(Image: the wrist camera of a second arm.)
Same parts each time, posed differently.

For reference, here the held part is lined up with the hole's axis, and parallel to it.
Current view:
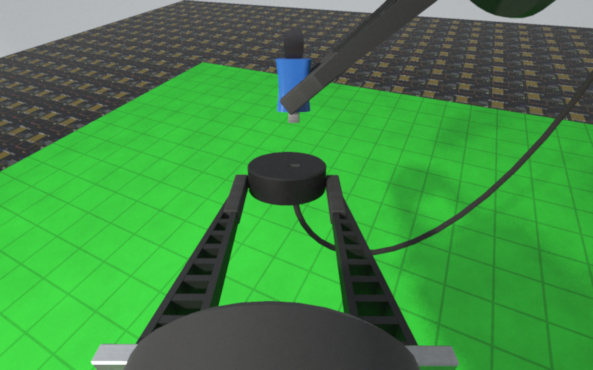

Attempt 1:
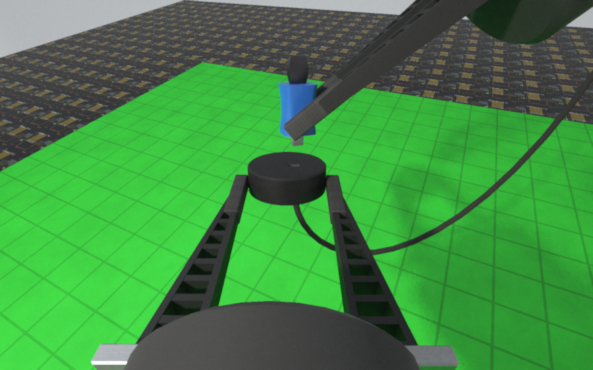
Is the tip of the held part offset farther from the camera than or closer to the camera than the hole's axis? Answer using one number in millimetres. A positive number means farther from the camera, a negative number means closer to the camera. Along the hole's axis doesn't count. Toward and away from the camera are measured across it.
-5.0
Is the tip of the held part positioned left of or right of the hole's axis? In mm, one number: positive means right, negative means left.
+2.1
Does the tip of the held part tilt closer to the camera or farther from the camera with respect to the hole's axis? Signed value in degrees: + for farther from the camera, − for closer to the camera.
0
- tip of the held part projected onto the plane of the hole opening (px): (297, 168)
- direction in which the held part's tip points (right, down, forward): [0.00, 0.91, 0.42]

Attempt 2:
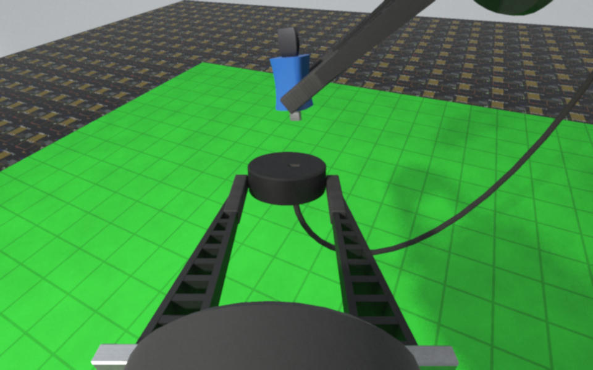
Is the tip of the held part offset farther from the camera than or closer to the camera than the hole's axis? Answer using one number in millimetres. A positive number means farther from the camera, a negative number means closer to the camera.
+0.1
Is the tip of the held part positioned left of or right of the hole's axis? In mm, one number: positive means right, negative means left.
+1.2
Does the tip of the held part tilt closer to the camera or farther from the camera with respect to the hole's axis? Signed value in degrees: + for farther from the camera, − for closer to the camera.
+2
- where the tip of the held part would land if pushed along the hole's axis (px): (295, 165)
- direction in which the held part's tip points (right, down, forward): [0.09, 0.89, 0.44]

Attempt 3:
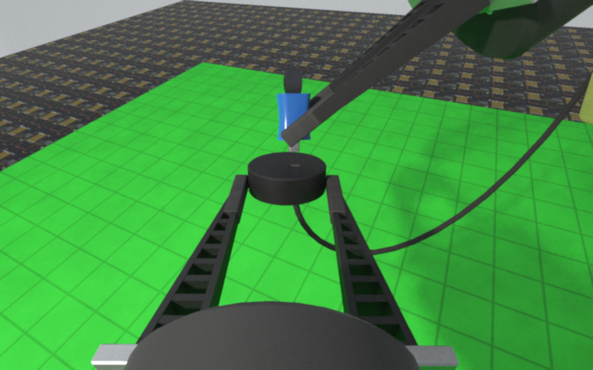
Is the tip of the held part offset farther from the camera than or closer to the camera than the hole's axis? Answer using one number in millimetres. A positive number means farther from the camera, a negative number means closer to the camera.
+4.1
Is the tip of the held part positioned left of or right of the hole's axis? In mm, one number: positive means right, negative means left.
+0.1
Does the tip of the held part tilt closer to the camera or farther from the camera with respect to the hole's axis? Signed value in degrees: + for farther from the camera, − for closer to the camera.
-12
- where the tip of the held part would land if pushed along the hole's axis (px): (294, 162)
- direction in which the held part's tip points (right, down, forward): [0.01, 0.97, 0.23]

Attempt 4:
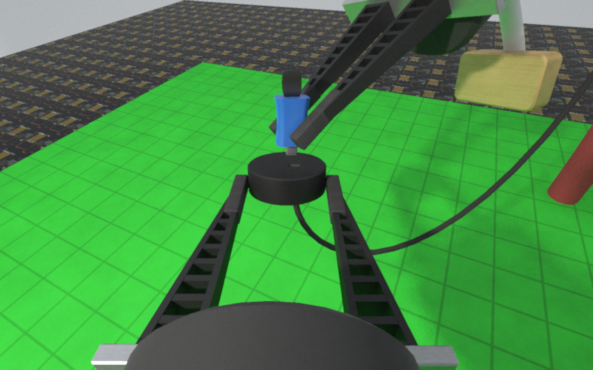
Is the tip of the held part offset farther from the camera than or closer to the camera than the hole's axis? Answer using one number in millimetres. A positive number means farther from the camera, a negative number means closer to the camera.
-0.6
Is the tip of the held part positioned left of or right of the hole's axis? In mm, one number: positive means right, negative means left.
-1.3
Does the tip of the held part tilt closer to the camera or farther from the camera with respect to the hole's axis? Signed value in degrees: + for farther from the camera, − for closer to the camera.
0
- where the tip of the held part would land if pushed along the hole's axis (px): (291, 165)
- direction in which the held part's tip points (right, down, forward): [-0.01, 0.91, 0.42]

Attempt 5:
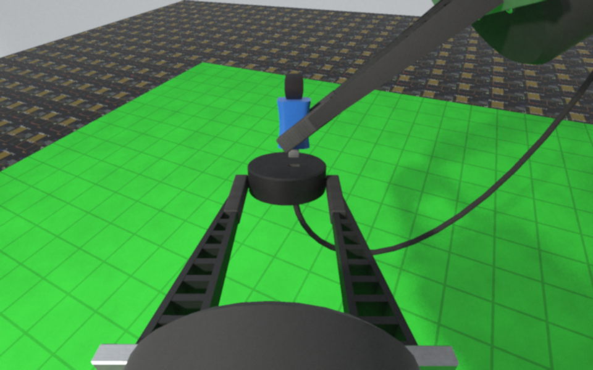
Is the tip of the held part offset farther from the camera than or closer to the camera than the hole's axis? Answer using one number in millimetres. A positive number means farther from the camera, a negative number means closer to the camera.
-0.1
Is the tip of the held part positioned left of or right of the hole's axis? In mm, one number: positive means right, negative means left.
0.0
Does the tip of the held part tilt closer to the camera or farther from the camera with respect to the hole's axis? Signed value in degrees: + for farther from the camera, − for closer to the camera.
0
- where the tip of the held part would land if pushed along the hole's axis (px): (293, 165)
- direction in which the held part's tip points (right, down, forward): [-0.01, 0.91, 0.42]

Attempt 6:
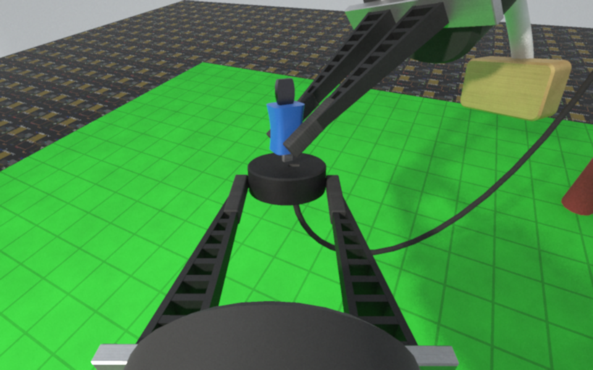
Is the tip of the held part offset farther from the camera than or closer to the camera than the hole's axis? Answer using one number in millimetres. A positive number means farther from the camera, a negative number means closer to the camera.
-0.1
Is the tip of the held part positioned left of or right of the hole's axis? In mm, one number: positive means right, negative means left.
-3.7
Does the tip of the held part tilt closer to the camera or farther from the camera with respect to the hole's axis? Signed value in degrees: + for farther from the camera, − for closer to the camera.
+2
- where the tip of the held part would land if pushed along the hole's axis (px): (287, 165)
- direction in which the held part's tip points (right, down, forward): [0.02, 0.90, 0.44]

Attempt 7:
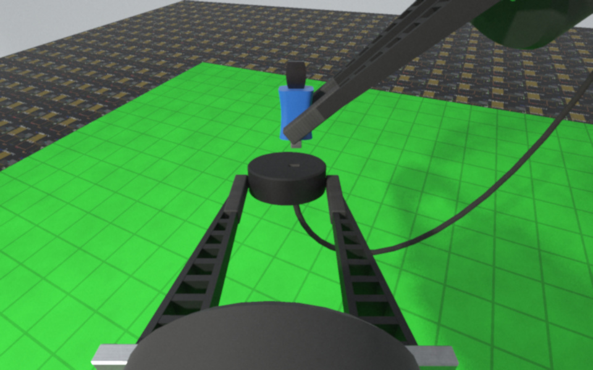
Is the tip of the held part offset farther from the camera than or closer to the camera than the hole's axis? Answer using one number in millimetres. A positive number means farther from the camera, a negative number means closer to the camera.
-1.8
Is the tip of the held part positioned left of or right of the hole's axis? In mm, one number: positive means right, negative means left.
+1.3
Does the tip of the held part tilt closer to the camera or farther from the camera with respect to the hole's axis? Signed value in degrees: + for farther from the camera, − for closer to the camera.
+4
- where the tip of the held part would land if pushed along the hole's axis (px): (296, 166)
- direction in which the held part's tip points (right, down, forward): [0.00, 0.88, 0.47]
